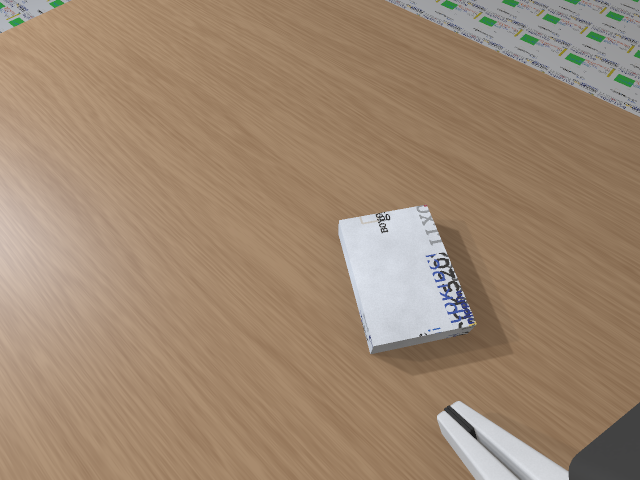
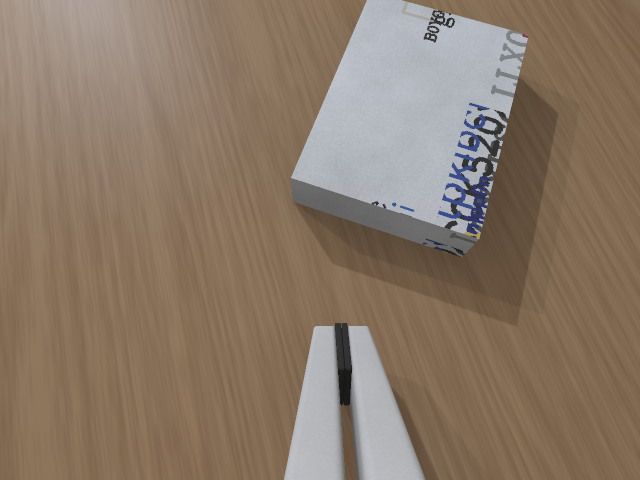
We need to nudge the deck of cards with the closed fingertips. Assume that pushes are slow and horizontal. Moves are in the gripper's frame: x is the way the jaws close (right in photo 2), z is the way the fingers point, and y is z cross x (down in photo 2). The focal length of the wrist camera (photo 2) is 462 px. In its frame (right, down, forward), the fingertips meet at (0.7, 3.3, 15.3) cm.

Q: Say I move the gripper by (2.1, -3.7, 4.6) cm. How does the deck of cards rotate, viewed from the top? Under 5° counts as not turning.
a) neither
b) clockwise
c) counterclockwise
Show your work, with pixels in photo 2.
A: The push goes from (340, 340) to (392, 183).
In photo 2, it goes mostly up.
The center of mass is at (413, 116).
The push's line passes through the center of mass.
Pushing up, through the center of mass, slides it with almost no turn.
Answer: a

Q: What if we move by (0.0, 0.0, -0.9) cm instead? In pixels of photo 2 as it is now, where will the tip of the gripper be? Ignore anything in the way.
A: (341, 359)

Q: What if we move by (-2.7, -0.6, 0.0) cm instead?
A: (257, 325)

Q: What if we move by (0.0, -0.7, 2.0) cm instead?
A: (338, 289)

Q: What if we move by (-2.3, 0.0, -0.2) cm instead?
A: (268, 344)

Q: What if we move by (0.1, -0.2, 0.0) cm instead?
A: (344, 334)
